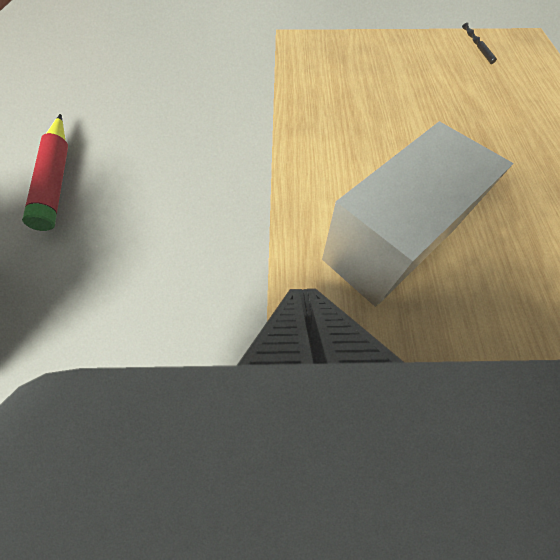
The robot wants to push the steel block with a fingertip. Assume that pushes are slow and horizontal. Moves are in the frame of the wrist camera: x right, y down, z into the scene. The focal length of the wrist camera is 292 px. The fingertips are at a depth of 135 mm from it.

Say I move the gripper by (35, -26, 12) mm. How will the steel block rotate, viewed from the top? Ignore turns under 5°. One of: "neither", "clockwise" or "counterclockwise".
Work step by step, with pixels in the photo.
The push goes from (302, 303) to (369, 250).
In the photo, it goes mostly right.
The center of mass is at (406, 217). Projected to the push's height, it's at (400, 227).
The push's line passes through the center of mass.
Pushing right, through the center of mass, slides it with almost no turn.
Answer: neither
